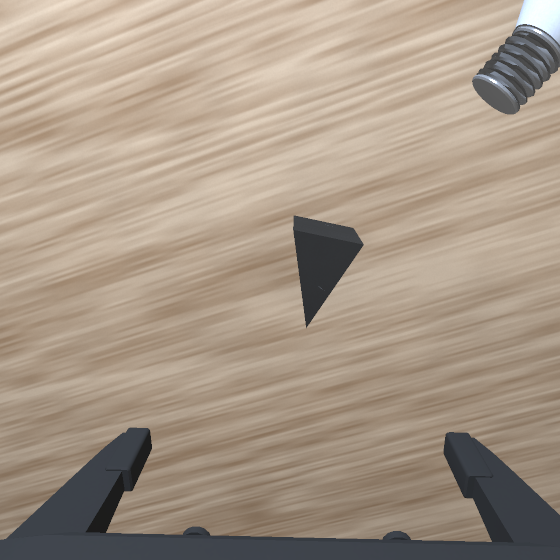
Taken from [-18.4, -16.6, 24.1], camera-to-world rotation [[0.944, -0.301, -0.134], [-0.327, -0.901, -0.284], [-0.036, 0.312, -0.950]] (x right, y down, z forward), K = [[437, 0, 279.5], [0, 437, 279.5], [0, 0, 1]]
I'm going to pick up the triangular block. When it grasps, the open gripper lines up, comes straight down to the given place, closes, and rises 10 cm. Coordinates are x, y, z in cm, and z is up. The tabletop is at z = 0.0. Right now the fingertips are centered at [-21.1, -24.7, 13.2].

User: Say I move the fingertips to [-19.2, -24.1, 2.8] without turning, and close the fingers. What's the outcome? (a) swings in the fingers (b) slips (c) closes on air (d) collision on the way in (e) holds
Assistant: e
